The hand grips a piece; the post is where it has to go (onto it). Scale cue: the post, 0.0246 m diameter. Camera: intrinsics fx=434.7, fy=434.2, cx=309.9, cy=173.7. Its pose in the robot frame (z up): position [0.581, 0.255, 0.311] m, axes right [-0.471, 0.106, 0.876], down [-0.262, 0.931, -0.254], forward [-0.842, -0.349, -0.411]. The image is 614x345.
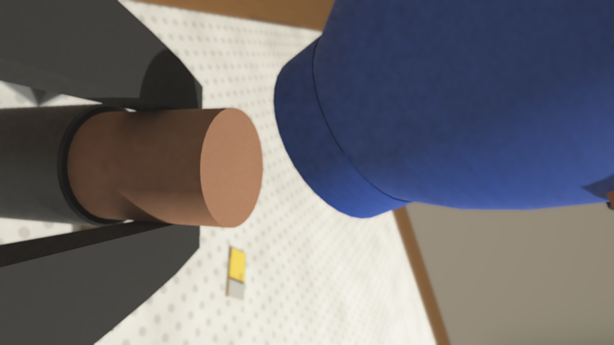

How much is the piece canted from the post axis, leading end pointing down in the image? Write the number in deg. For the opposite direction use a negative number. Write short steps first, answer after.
Leading end at (340, 134)
30 mm back along its center line: (519, 33)
If it were straight, that would be at (543, 132)
The difference has a component of 89.3 px up in the image
At about 7.63 px/mm, that's 89.3 / 7.63 = 11.7 mm
Its tail end leans asin(11.7 / 30) = 23° that way, so its leading end points down in the image
Answer: 23
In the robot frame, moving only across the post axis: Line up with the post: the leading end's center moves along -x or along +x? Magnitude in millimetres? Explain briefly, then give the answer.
Move down in the image ≈ 6.3 mm, along [-0.30, 0.91, -0.28]
Move farther from the camera ≈ 8.3 mm, along [-0.94, -0.33, -0.06]
x: 6.3 × -0.3 + 8.3 × -0.94 = -9.7 mm
Answer: -x, 9.7 mm
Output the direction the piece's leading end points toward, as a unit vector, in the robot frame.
[-0.31, 0.04, -0.95]
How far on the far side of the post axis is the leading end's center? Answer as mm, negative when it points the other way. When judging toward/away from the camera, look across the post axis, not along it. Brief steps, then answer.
Leading end at (340, 134), post at (235, 168)
Gap along the axis ≈ 25.0 mm
Pushed straight on, it lands at (212, 135)
Its miss has a component of 23.0 px closer to the camera
Scale that way ≈ 2.76 px/mm
Offset = 23.0 / 2.76 = 8.3 mm
Answer: -8.3
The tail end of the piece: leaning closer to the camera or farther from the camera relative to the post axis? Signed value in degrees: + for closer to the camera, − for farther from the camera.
21
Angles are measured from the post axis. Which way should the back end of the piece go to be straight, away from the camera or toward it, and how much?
Away from the camera, 21 degrees.
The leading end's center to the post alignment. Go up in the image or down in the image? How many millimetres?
Down, 6.3 mm
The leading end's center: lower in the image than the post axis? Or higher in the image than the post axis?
Higher
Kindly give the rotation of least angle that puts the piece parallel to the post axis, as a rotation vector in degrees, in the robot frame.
[-16, -26, 4]
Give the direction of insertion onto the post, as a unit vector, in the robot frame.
[0.15, -0.25, -0.96]
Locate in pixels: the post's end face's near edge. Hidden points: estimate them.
(200, 170)
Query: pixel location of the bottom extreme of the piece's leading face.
(368, 218)
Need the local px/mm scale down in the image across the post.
4.9
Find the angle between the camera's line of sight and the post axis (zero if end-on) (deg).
59°
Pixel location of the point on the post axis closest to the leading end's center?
(353, 170)
